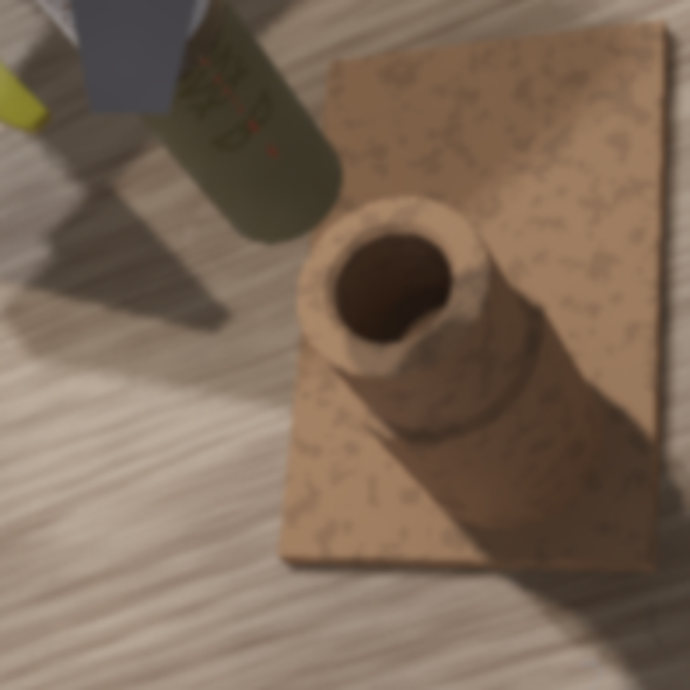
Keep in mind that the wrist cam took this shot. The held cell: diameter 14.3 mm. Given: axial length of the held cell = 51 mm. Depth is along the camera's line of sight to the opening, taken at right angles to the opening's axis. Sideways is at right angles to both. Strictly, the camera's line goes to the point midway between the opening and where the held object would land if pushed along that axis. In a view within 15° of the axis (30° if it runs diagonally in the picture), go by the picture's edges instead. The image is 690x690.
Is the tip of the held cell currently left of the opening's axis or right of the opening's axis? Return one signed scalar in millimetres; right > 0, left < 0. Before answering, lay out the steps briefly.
Tip at [284, 190], opening at [390, 284]
Gap along the axis ≈ 27.6 mm
Pushed straight in, it lands at [361, 288]
Its miss has a component of 24.7 px left
Scale that way ≈ 8.11 px/mm
Offset = 24.7 / 8.11 = 3.0 mm
Answer: -3.0
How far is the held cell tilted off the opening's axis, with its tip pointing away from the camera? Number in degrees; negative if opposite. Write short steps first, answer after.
If it were straight, the held cell would be seen about 35° from end-on
It's seen about 38° from end-on
Its top leans 38 - 35 = 3° away from the camera, so its tip points toward the camera
Answer: -3
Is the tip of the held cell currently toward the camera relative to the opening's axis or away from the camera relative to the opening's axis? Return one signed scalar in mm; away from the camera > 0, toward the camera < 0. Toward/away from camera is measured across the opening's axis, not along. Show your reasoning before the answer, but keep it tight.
Tip at [284, 190], opening at [390, 284]
Gap along the axis ≈ 27.6 mm
Pushed straight in, it lands at [361, 288]
Its miss has a component of 13.8 px away from the camera
Scale that way ≈ 6.94 px/mm
Offset = 13.8 / 6.94 = 2.0 mm
Answer: 2.0
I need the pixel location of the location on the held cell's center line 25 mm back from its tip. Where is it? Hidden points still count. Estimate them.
[191, 71]
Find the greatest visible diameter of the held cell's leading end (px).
128 px
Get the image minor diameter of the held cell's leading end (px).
99 px
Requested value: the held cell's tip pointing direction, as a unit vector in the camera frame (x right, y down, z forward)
[0.49, 0.43, 0.76]
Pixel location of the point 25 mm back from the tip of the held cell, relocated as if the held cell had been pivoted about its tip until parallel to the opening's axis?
[197, 79]
